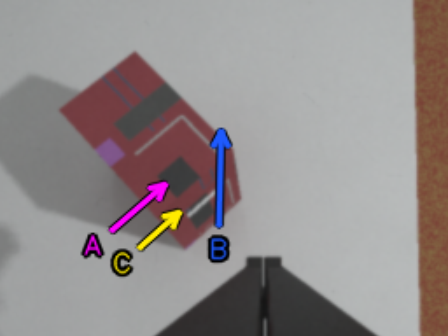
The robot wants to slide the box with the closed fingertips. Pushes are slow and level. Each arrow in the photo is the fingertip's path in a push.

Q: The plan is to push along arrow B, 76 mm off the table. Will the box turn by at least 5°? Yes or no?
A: Yes

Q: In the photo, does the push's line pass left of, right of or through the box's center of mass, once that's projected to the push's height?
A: Right of it

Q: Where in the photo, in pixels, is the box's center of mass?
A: (163, 160)
